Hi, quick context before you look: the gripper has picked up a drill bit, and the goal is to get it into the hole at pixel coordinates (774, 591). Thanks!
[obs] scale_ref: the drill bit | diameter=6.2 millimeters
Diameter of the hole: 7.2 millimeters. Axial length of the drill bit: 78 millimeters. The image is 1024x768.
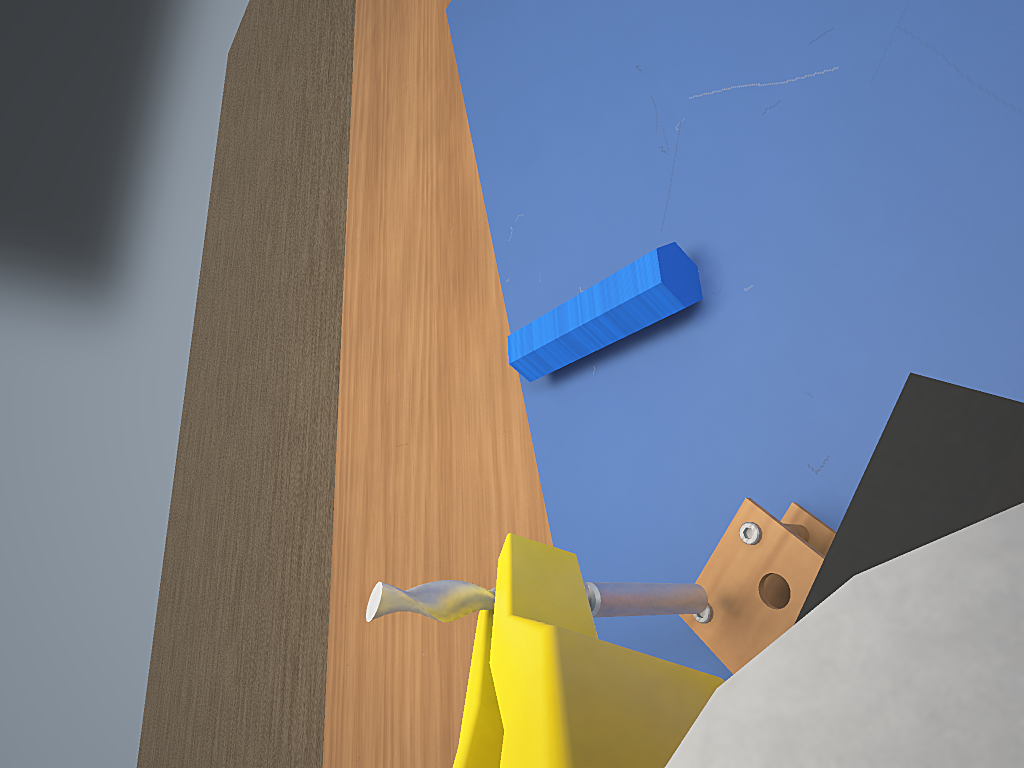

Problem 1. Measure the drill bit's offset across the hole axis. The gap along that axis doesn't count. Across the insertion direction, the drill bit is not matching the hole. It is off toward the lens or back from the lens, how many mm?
Back from the lens, 13.8 mm.

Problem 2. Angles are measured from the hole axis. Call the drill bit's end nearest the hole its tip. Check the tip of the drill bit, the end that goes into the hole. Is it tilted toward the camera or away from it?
Away from it

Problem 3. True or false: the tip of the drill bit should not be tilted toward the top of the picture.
False

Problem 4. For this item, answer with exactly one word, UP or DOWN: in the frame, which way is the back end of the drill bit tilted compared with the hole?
UP
